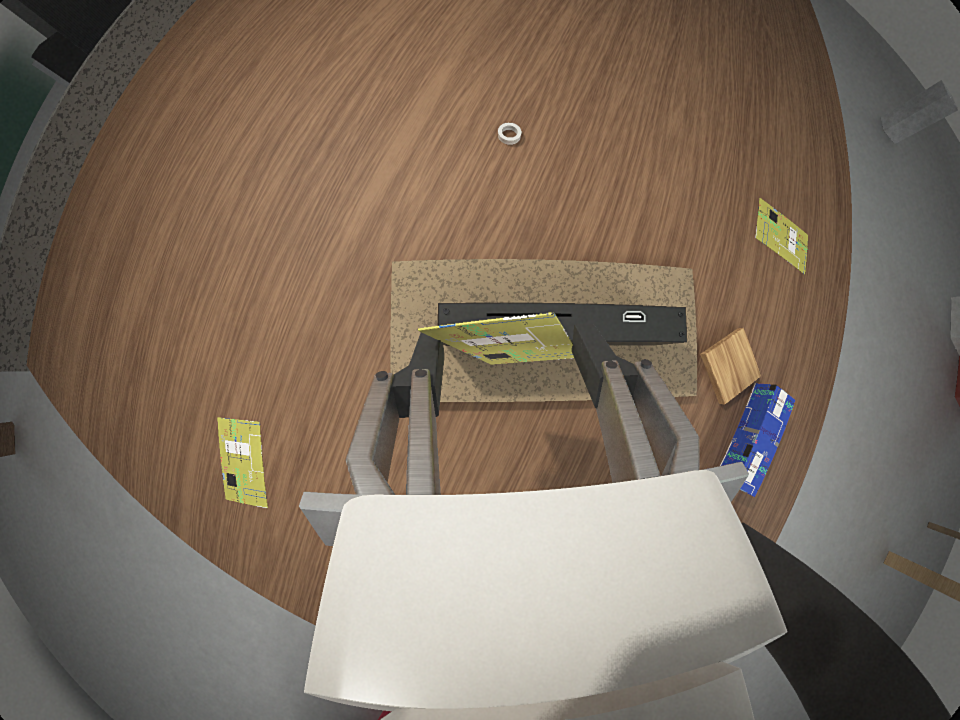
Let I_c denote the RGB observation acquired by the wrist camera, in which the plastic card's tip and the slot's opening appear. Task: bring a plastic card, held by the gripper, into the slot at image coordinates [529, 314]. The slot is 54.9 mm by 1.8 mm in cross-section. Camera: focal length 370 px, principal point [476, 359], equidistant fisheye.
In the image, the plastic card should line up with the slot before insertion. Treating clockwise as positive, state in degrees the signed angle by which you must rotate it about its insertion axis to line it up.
+2°
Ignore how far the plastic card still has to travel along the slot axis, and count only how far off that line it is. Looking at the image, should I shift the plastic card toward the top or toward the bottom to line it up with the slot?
Shift it toward the top of the image.
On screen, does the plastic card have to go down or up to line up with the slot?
Up
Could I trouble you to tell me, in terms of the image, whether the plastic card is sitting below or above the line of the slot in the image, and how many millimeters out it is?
Below, 29 mm
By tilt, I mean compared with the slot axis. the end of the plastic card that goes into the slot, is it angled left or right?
right
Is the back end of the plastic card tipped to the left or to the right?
left
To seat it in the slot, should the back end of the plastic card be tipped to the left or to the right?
right
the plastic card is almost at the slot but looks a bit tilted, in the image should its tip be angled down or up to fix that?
its tip should be angled up.
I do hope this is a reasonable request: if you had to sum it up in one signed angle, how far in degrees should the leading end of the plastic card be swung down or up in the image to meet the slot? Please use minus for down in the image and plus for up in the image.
+9°
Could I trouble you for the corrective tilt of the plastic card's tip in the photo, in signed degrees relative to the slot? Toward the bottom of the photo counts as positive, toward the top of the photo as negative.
-9°
